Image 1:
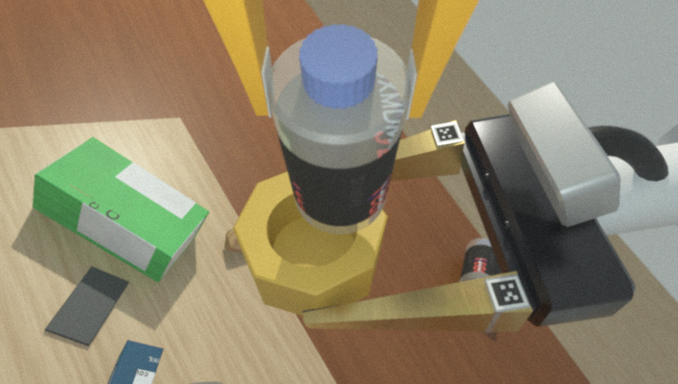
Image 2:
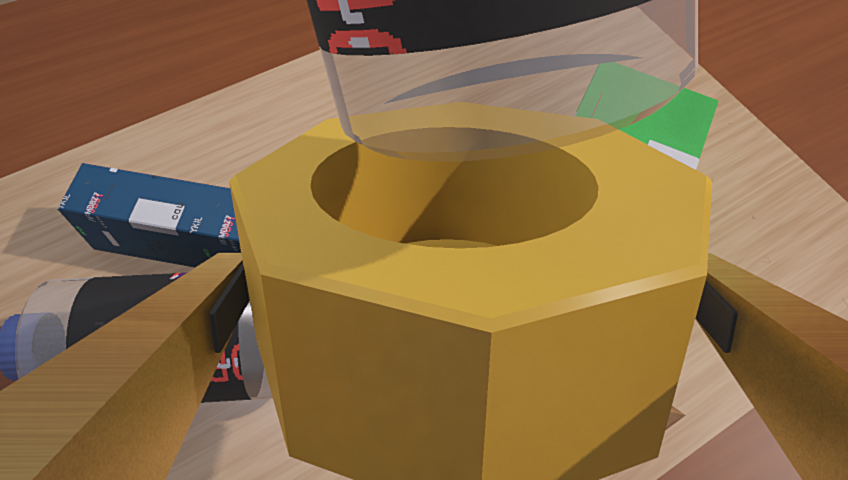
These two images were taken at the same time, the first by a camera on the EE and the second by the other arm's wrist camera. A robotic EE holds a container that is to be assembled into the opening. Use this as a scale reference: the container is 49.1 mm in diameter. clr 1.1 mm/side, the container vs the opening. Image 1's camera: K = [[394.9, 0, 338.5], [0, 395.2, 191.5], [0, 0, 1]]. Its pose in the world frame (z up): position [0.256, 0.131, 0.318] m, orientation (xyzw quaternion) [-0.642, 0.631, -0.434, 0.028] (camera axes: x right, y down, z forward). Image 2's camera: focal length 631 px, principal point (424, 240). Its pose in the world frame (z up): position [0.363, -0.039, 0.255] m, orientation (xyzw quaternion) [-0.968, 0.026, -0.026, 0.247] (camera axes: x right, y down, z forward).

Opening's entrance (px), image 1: (312, 225)
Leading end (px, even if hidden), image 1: (340, 192)
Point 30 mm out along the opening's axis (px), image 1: (309, 193)
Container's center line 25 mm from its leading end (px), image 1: (340, 169)
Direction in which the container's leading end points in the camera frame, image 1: [0.01, 0.43, 0.90]
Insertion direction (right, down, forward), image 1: [-0.01, 0.60, 0.80]
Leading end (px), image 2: (511, 98)
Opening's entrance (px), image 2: (453, 175)
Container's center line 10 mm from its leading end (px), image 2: (501, 27)
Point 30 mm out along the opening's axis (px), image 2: (457, 1)
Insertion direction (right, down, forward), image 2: [0.00, 0.87, 0.50]
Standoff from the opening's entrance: 19 mm
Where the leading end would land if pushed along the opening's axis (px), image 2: (503, 218)
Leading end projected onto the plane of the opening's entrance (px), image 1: (339, 212)
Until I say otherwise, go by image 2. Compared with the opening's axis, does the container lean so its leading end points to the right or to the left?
Right
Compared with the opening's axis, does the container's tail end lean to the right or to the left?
Left
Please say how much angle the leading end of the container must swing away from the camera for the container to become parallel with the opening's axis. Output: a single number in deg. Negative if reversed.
1
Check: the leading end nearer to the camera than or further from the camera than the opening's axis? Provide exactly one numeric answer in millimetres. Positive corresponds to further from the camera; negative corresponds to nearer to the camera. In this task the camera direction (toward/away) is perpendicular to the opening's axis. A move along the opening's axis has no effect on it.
-16
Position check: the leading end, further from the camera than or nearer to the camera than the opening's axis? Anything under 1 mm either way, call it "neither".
Nearer
